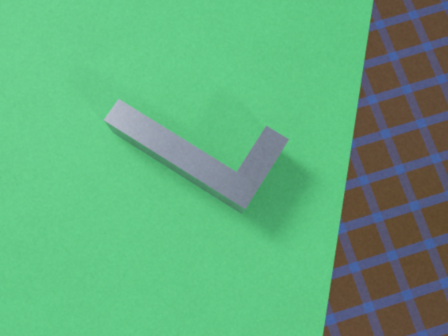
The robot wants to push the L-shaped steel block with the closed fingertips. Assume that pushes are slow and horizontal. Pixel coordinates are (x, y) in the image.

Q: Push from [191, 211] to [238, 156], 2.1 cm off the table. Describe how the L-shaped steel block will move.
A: It slides, and turns counterclockwise by about 30° (seen from above).
